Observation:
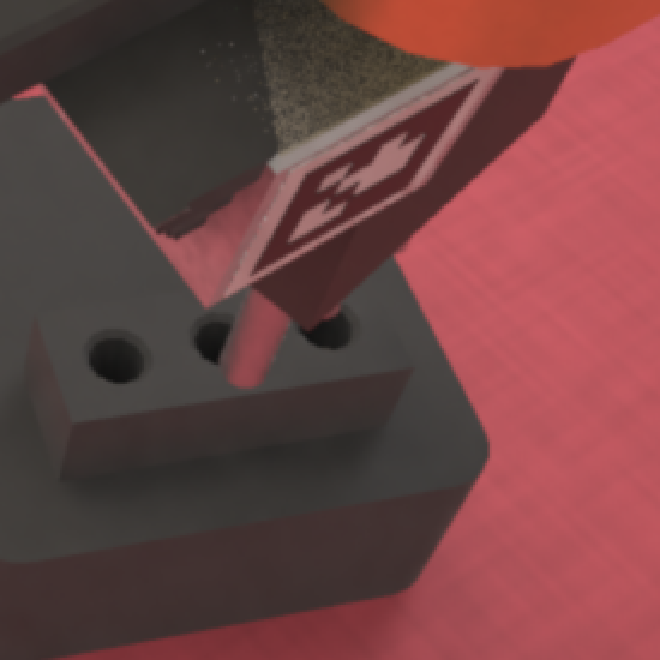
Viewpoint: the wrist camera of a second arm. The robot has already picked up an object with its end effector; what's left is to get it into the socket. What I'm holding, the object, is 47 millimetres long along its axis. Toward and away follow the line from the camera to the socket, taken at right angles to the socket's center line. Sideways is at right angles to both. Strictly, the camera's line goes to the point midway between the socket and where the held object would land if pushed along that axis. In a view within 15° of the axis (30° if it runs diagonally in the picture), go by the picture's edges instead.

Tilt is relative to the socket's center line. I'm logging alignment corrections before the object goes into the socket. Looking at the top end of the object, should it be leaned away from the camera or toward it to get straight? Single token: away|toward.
away

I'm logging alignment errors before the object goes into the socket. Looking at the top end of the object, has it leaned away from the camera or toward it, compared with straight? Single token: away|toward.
toward

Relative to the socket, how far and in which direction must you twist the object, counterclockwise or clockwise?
Twist it 32° clockwise.

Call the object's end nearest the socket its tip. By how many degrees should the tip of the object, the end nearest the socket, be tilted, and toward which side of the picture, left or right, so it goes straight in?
2° to the right

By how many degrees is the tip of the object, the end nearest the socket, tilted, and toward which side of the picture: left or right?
2° to the left

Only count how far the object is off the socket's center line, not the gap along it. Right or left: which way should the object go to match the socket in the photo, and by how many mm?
Left, 7.5 mm

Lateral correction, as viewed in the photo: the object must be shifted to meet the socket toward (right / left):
Left

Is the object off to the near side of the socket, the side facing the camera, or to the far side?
near

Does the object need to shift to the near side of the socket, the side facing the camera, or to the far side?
far

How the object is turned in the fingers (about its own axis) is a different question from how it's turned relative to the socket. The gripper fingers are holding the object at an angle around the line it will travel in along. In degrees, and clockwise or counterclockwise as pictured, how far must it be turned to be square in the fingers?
12 degrees, clockwise

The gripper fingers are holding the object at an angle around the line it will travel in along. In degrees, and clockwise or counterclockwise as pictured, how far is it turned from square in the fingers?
12 degrees, counterclockwise

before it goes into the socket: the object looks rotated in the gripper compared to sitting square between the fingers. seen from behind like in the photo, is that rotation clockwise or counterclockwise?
counterclockwise
